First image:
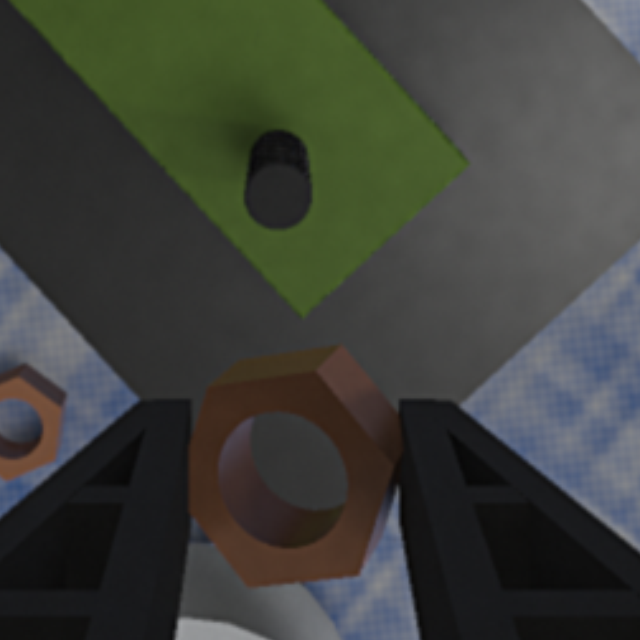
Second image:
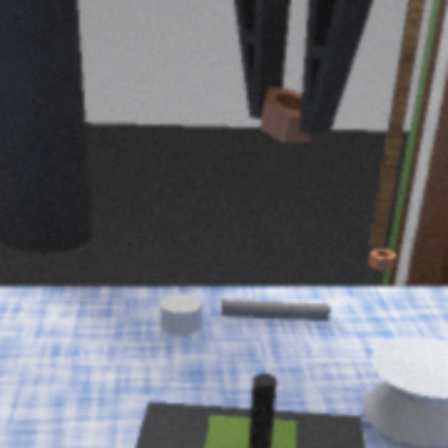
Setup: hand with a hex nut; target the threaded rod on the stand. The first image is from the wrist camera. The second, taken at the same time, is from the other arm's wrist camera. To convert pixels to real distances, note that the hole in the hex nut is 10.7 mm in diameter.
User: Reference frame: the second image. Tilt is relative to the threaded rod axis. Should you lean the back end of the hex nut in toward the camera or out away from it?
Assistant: away
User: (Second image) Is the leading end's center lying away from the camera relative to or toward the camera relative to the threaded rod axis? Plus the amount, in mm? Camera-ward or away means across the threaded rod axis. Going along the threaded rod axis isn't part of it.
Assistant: away, 5.0 mm
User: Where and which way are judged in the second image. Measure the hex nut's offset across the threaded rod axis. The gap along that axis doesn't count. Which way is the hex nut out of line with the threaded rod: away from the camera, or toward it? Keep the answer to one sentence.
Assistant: It is out of line away from the camera.
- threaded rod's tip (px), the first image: (278, 197)
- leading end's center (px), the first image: (310, 445)
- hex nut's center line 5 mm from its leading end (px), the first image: (294, 465)
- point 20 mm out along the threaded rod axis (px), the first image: (278, 226)
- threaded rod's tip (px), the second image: (264, 379)
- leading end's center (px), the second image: (284, 128)
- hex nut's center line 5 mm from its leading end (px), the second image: (289, 113)
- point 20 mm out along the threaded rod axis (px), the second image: (268, 333)
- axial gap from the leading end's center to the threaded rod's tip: 89.3 mm
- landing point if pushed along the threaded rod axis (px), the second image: (266, 372)
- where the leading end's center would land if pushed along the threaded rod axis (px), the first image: (298, 226)
